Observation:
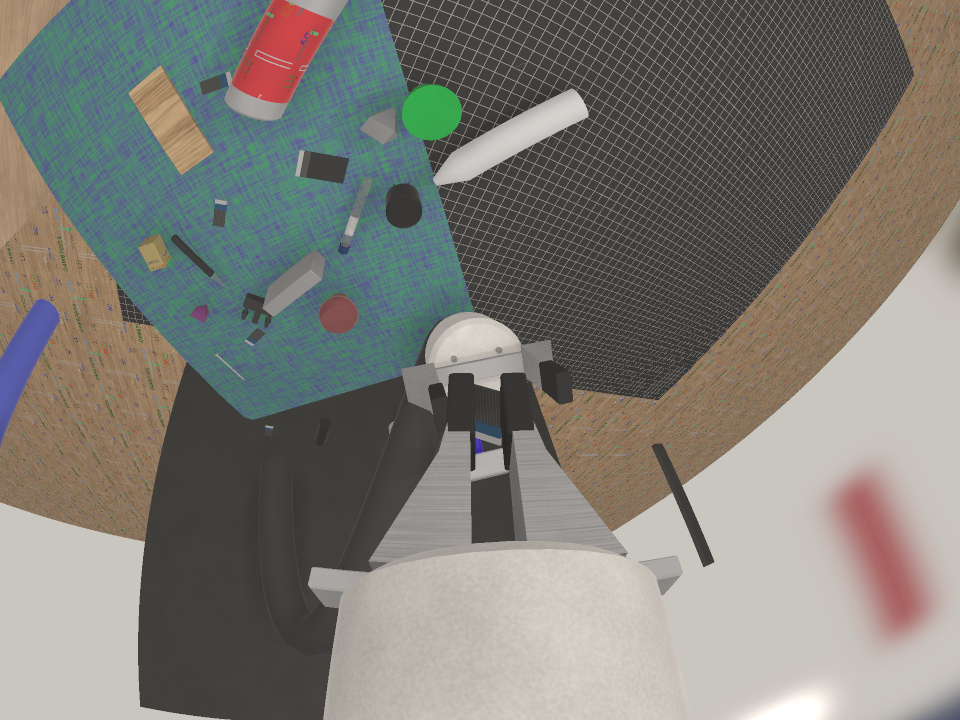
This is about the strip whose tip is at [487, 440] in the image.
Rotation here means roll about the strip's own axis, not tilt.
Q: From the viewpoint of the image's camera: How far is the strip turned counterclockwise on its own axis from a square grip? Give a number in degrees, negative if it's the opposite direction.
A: -28
